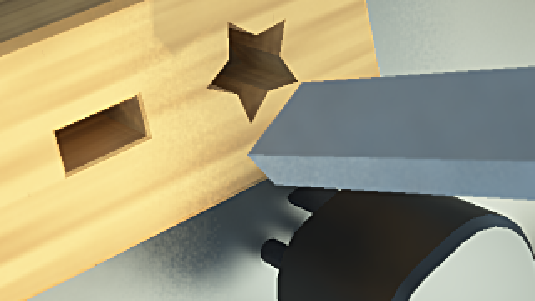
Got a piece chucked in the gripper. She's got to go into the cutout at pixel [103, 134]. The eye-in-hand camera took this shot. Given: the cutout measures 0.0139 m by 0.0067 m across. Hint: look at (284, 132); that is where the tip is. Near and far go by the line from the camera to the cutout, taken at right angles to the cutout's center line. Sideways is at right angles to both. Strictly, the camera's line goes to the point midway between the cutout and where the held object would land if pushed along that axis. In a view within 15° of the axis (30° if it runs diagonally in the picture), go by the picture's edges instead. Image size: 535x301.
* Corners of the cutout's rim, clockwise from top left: (55, 131), (138, 95), (149, 136), (67, 174)
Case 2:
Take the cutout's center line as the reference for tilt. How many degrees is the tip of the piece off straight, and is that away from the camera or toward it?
7°, away from the camera
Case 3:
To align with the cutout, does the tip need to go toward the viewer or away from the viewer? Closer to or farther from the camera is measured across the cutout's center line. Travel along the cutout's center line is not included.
Toward
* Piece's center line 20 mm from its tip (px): (377, 132)
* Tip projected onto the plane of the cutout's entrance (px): (192, 96)
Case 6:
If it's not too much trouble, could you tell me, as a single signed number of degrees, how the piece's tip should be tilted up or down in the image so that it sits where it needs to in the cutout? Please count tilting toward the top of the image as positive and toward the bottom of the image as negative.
+12°
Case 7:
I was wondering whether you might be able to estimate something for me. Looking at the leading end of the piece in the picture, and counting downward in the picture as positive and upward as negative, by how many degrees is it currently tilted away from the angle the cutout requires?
+12°
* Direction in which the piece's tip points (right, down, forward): [-0.53, 0.09, 0.84]
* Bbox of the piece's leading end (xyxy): [251, 91, 317, 174]
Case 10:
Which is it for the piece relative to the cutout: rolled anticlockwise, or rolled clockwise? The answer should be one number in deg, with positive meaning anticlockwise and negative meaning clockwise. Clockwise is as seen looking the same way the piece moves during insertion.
+25
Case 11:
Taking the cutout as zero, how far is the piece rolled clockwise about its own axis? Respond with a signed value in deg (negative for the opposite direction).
-25
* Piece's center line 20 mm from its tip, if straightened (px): (381, 170)
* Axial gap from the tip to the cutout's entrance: 24.2 mm
